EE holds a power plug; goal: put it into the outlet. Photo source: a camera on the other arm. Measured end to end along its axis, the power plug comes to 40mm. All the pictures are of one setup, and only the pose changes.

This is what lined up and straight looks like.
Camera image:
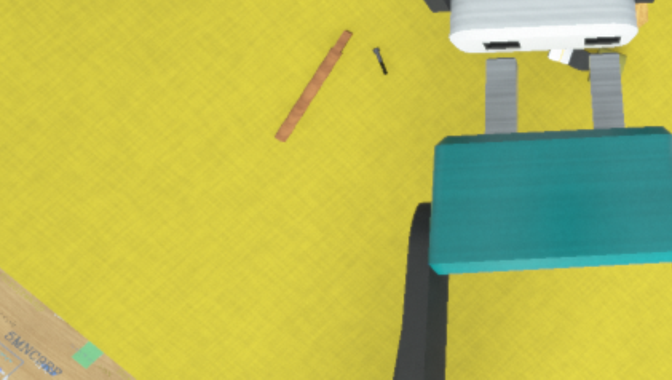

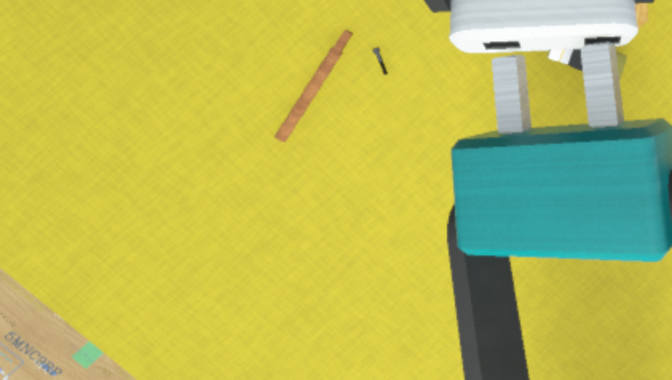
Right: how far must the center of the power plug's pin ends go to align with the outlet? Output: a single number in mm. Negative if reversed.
0.3
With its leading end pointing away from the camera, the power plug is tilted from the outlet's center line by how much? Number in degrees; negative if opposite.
-14
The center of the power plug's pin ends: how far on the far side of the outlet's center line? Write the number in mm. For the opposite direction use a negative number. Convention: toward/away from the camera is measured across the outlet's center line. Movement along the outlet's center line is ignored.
0.3
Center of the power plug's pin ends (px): (551, 50)
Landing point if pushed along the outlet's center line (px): (551, 43)
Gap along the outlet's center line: 1.6 mm

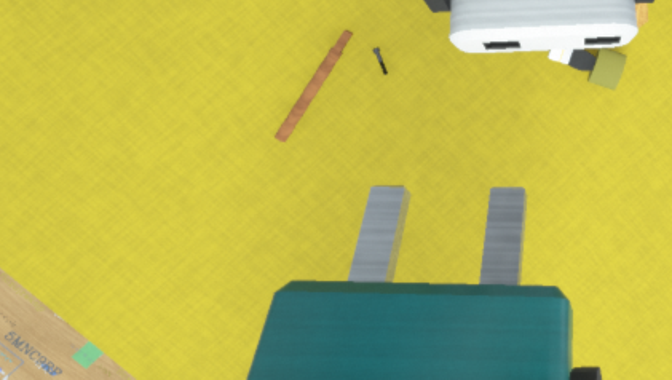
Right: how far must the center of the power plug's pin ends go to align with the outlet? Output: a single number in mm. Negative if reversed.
20.3
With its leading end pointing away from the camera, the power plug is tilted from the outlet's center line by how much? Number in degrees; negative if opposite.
14
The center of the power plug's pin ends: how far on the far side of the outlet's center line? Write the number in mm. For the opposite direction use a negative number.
-4.7
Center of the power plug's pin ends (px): (450, 188)
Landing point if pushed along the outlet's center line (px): (456, 37)
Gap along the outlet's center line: 29.5 mm

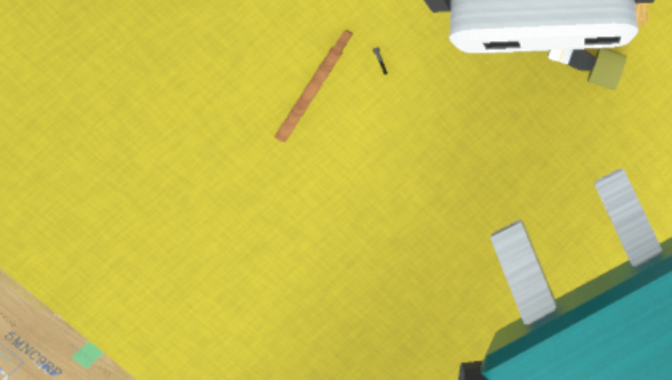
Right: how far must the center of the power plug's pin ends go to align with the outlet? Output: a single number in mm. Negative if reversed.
0.0
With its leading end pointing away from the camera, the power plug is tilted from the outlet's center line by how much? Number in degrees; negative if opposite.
-4
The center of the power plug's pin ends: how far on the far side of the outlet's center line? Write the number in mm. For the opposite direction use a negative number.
0.0
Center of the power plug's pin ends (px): (557, 200)
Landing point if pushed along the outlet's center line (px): (552, 43)
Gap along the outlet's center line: 32.2 mm

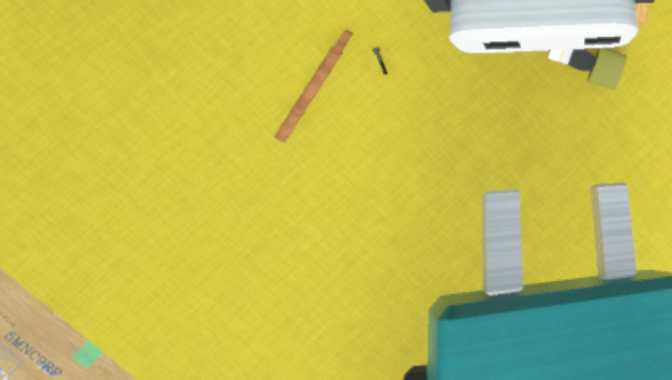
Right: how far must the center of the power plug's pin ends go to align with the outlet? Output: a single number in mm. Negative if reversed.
0.2
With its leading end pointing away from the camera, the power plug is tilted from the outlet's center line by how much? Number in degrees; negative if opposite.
0
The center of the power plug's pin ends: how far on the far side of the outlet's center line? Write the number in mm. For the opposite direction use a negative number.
-2.1
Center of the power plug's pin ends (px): (556, 187)
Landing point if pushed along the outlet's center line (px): (551, 40)
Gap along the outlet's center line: 29.9 mm

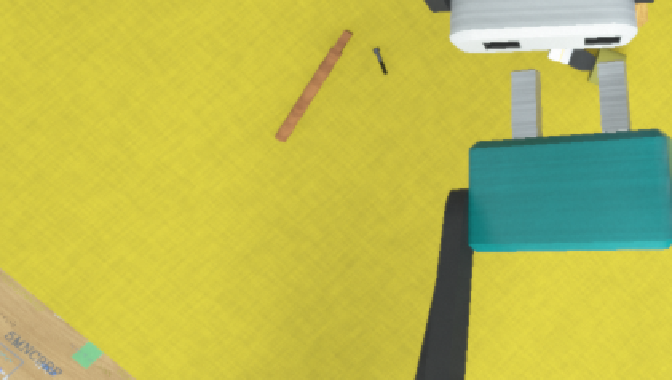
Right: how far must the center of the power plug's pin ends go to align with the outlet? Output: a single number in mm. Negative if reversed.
-3.4
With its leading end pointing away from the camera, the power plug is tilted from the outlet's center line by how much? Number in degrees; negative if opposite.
-5
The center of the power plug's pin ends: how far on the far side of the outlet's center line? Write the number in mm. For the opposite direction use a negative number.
15.8
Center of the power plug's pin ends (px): (567, 66)
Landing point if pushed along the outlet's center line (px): (567, 62)
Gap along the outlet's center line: 1.1 mm

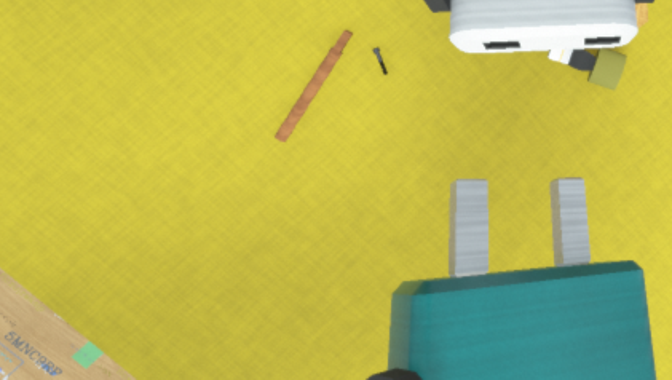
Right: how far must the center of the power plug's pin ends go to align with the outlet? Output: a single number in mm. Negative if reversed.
7.4
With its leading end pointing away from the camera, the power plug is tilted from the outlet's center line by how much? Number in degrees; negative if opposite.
3
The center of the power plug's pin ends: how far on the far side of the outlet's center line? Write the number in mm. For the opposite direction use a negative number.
4.7
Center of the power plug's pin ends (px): (520, 179)
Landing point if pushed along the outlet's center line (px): (519, 50)
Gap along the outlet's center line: 27.7 mm

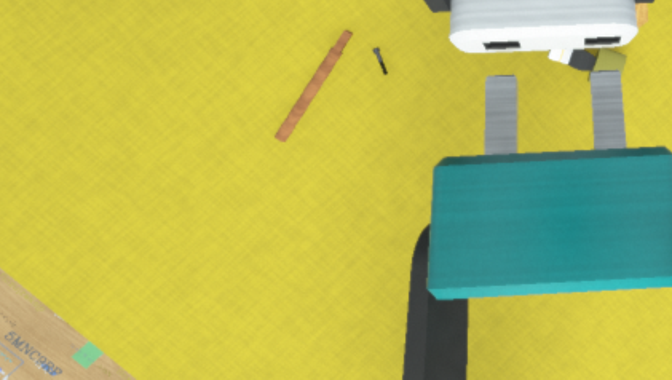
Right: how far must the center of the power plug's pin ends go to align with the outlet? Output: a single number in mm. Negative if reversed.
0.0
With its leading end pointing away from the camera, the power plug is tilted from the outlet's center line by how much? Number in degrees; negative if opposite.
0
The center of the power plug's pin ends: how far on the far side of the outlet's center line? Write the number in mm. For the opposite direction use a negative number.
-0.1
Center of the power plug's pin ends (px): (553, 74)
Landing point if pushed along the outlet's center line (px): (552, 43)
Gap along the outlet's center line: 7.0 mm
